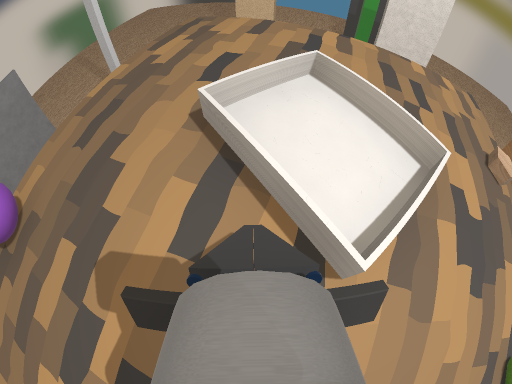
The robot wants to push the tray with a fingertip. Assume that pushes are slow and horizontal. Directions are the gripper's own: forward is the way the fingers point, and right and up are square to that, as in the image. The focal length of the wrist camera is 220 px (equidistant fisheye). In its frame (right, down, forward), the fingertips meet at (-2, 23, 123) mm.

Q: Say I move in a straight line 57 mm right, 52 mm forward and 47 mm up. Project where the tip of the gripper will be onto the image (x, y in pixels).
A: (326, 138)

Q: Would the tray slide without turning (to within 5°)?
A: Yes.

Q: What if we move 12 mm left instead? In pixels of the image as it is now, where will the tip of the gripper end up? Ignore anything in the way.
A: (231, 232)

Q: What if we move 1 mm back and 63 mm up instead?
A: (250, 115)
